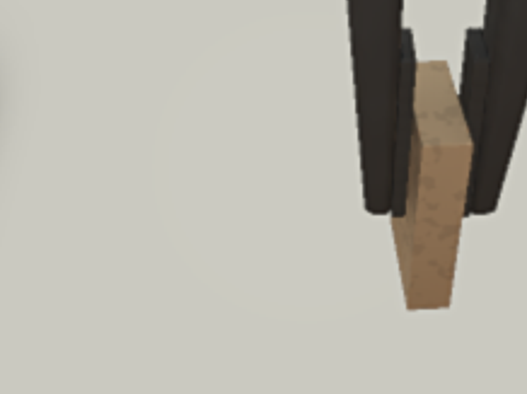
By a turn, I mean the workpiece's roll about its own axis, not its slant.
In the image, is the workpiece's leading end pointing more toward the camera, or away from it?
Away
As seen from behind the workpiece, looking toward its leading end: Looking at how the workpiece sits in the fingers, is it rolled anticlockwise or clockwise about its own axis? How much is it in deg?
4° anticlockwise
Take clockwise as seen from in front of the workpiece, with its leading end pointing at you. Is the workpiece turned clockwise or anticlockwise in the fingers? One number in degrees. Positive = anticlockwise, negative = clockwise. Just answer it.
-4
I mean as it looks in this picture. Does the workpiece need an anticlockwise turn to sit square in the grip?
No
